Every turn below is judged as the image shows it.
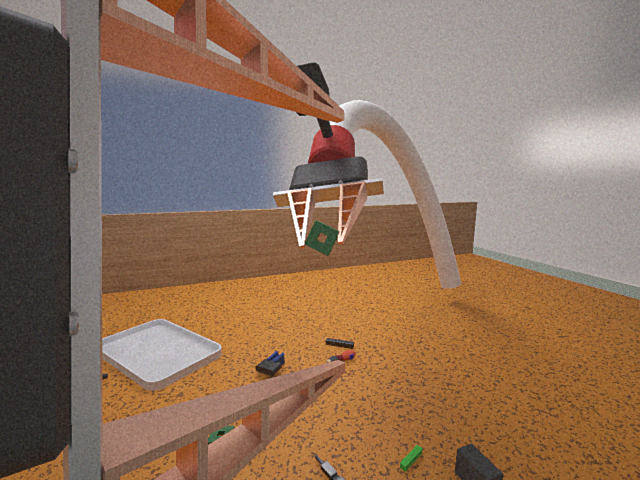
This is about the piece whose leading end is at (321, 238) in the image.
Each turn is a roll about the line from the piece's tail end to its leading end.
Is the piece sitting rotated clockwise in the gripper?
yes
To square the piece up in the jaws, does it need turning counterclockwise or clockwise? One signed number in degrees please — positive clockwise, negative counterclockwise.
-32
